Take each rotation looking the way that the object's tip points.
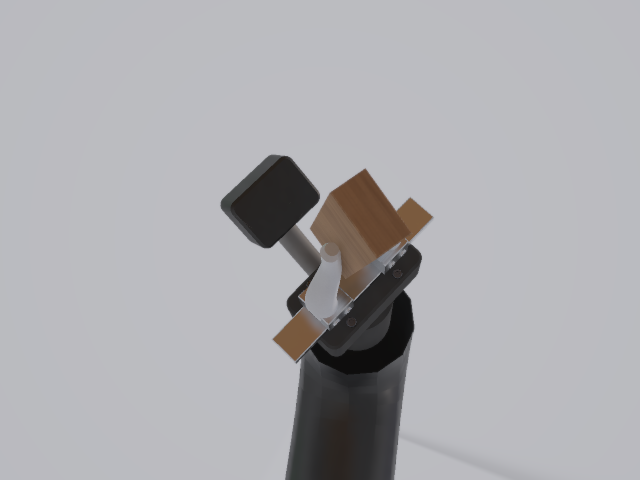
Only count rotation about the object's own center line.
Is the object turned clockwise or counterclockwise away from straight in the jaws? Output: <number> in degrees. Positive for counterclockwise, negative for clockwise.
10
